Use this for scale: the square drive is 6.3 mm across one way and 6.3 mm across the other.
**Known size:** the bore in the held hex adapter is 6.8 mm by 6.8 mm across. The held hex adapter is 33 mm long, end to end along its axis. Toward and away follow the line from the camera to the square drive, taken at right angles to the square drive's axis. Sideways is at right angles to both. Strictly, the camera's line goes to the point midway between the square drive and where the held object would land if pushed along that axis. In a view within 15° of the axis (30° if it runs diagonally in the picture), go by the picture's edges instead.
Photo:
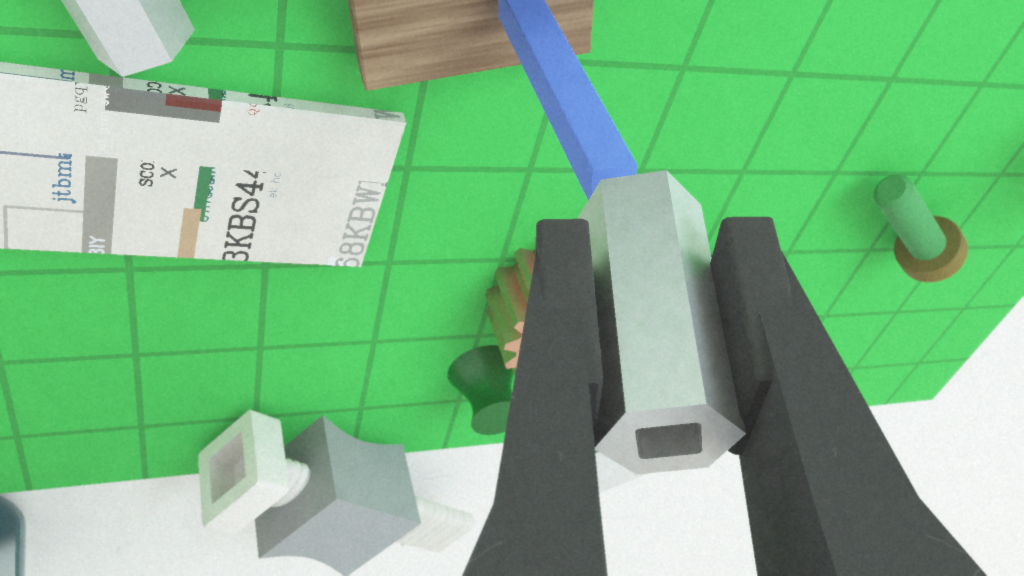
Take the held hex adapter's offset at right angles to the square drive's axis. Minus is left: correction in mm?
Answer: -1.1 mm
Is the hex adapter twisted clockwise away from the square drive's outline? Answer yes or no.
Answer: No
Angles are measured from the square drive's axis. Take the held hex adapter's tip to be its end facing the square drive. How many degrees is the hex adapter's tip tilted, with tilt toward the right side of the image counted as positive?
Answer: 14.7°
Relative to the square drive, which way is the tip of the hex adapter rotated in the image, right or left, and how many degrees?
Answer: Right, 14.7 degrees
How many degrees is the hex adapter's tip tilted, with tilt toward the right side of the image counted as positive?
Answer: 14.7°
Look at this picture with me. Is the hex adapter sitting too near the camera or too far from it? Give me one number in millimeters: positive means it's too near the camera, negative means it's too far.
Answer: +3.0 mm
